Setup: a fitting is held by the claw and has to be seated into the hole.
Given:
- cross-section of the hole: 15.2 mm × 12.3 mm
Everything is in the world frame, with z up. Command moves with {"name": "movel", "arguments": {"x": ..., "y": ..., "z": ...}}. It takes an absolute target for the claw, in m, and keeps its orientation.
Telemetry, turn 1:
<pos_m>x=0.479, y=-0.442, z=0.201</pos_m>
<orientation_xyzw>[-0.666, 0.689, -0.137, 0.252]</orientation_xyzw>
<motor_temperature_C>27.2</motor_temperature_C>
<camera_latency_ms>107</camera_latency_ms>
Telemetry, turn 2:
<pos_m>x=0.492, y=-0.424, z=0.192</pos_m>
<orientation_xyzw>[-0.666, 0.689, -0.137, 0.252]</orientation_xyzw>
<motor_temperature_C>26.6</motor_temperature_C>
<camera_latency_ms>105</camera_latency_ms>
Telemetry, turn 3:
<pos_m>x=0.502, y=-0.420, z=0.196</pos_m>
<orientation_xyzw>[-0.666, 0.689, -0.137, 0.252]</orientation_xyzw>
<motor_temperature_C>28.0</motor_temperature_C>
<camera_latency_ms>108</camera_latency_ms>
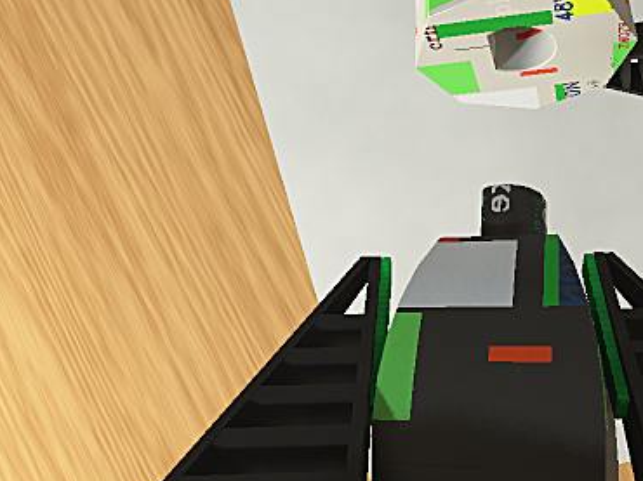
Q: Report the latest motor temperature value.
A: 28.0 C
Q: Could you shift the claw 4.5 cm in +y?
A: {"name": "movel", "arguments": {"x": 0.502, "y": -0.375, "z": 0.196}}
